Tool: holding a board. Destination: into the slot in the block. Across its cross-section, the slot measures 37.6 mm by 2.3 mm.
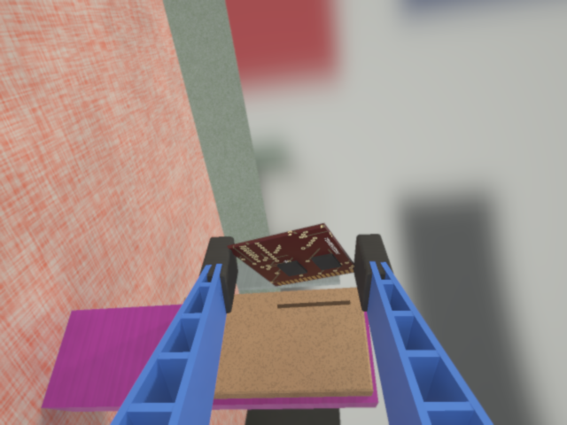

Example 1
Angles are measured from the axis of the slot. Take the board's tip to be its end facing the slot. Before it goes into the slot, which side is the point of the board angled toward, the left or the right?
It's angled toward the right.

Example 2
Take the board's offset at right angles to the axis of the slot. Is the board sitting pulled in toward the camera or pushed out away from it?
Pulled in toward the camera, 2.8 mm.

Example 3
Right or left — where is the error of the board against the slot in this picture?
Right

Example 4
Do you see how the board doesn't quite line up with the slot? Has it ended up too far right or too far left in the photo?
It's ended up too far right.

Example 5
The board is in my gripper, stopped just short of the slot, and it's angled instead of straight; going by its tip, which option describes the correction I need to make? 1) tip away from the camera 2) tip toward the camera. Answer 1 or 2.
1

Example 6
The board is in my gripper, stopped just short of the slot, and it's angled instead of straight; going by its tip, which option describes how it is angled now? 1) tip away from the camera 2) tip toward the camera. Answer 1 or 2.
2

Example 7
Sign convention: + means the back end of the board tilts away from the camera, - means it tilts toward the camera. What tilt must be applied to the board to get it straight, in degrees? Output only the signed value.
-4
